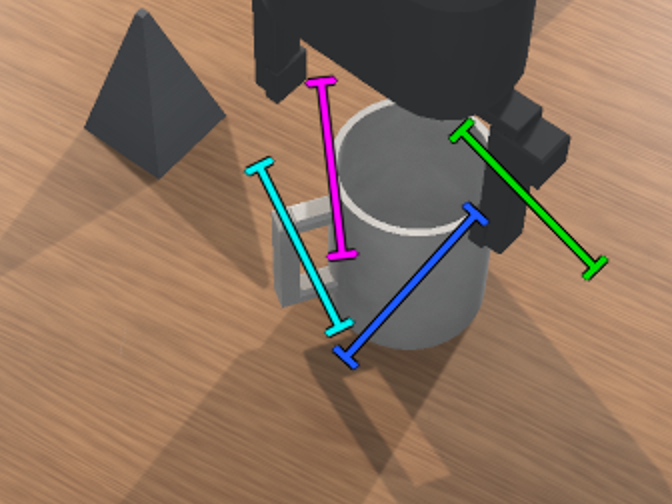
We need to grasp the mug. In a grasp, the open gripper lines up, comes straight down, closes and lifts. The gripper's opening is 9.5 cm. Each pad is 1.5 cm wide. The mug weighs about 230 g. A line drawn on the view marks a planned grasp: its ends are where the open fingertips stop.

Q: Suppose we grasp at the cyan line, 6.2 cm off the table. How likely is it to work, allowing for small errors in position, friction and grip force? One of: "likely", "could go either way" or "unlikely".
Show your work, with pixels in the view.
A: Open fingertips: (259, 166) and (339, 327)
Way in: clear.
The fingers overlap it by 2.4 cm from their tips.
Width at the pads: 1.2 cm
Once gripped, the pads press on it head-on.
Weight: about 230 g
Center of mass: (397, 236), 5.1 cm horizontally from the middle of where it's gripped
The pads can hold that.
Answer: likely
